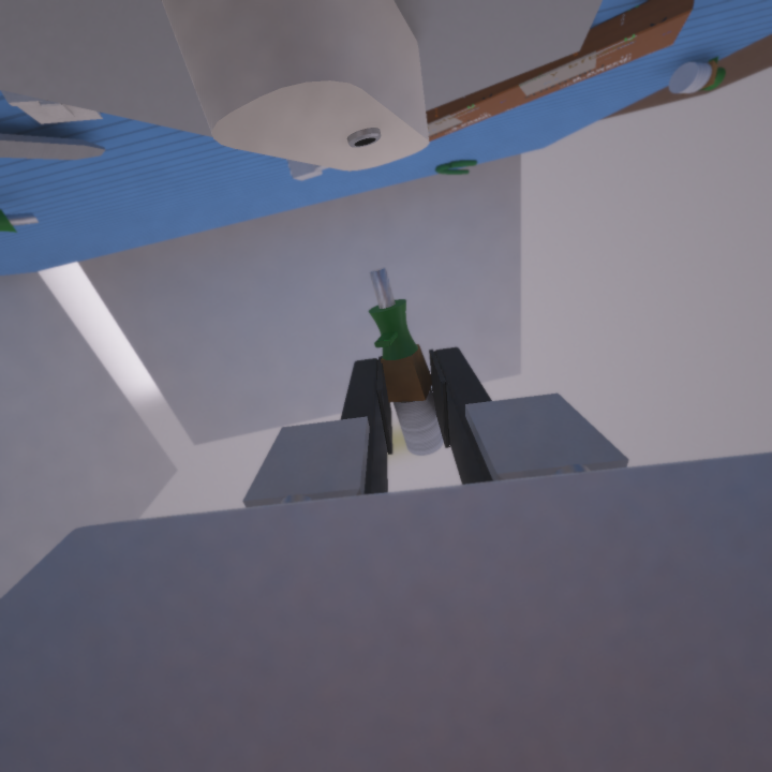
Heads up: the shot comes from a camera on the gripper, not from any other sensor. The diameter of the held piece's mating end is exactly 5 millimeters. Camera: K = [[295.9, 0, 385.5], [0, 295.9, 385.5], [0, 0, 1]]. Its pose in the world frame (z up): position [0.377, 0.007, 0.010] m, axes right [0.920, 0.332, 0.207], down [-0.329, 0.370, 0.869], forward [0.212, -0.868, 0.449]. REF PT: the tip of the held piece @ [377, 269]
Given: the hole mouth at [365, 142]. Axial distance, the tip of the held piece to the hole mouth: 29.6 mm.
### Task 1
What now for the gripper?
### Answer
Tilt the held piece's rear end 4° left, pivoting on its tip. Move the held piece 4 mm right and 5 mm away from the camera. Then slide it straight in.
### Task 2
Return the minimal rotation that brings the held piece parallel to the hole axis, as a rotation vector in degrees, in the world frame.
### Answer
[1, -3, 0]
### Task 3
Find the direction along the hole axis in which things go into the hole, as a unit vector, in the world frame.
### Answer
[0.00, 0.00, -1.00]
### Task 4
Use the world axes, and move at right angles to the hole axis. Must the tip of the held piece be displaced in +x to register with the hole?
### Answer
Yes
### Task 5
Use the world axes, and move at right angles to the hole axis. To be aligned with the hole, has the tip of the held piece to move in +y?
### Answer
No
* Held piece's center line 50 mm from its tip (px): [416, 413]
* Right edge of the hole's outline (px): [375, 139]
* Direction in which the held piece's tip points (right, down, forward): [-0.27, -0.86, -0.44]
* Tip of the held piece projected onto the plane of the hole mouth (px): [350, 140]
